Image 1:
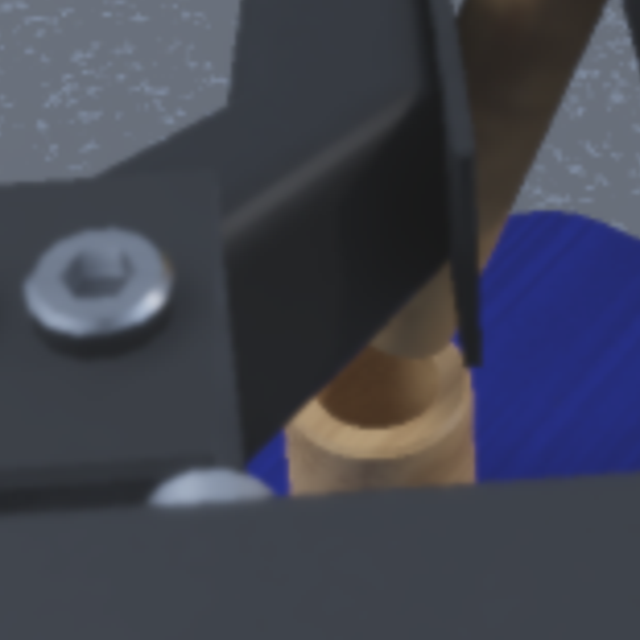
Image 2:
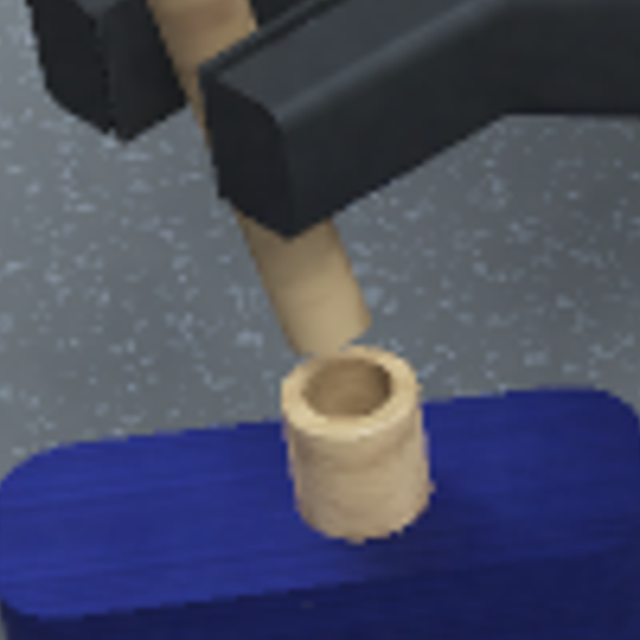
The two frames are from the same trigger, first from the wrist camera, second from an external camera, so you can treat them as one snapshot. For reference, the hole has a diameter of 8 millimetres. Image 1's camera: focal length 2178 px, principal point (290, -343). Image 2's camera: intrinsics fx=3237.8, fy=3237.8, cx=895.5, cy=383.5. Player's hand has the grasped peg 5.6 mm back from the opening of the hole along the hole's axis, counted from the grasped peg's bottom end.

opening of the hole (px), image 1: (376, 381)
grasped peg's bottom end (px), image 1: (396, 312)
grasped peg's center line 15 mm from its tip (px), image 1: (479, 125)
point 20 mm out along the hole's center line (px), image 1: (359, 123)
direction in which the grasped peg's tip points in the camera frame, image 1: [-0.30, 0.85, 0.43]
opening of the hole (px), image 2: (348, 388)
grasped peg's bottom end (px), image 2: (330, 332)
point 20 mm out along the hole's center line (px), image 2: (322, 207)
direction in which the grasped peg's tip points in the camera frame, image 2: [0.27, 0.86, 0.44]
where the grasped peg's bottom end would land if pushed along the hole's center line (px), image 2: (337, 381)
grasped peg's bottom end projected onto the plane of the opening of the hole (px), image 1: (399, 380)
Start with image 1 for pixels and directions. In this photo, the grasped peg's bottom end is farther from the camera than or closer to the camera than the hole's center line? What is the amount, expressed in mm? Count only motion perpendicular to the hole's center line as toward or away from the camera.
0 mm
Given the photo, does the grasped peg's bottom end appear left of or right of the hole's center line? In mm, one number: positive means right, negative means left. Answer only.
+1
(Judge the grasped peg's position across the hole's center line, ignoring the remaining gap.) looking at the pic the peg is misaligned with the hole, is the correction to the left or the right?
to the left
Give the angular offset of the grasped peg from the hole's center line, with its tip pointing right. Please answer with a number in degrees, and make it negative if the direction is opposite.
-21
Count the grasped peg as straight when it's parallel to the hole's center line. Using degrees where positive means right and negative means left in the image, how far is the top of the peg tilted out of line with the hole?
21°
